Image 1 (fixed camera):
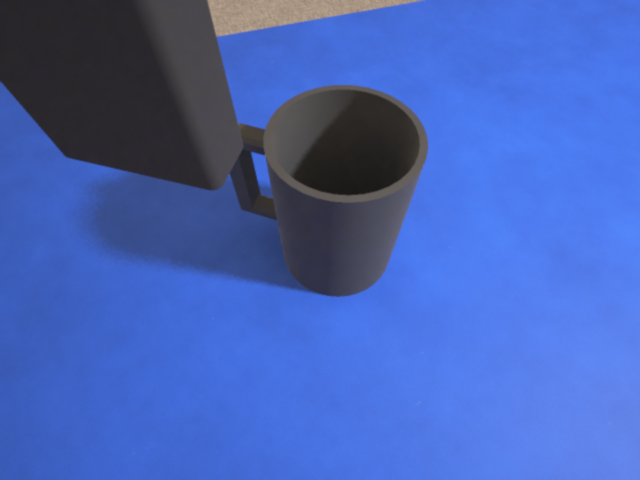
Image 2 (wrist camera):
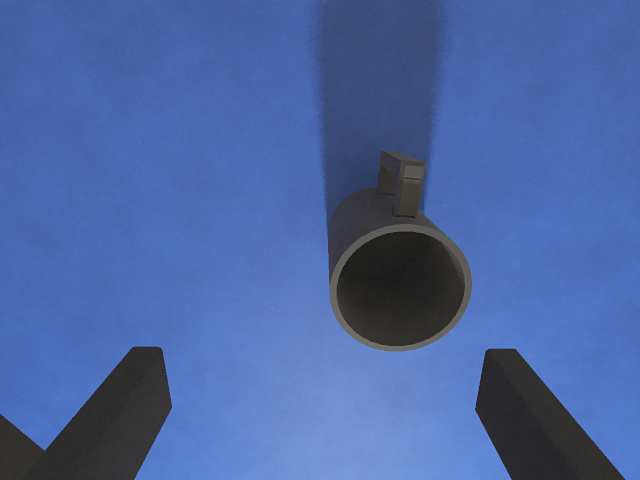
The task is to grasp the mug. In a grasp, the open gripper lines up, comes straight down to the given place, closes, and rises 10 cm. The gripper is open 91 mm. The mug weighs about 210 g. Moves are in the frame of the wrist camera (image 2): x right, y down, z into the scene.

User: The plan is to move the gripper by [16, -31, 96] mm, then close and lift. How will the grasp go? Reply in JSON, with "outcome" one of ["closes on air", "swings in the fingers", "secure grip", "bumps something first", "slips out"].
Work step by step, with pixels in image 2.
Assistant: Open fingertips: [270, 256] and [431, 257]
Their height above the table: 69 mm
Way in: a finger hits the mug at [463, 256].
Answer: {"outcome": "bumps something first"}
